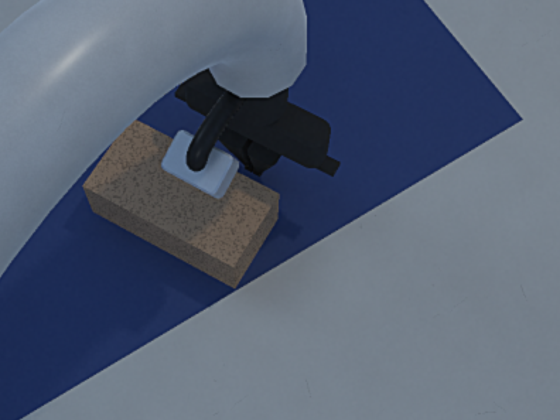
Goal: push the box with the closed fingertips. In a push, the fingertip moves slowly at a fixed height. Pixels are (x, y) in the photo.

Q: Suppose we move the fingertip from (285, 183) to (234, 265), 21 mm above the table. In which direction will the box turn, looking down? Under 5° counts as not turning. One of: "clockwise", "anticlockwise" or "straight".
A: clockwise
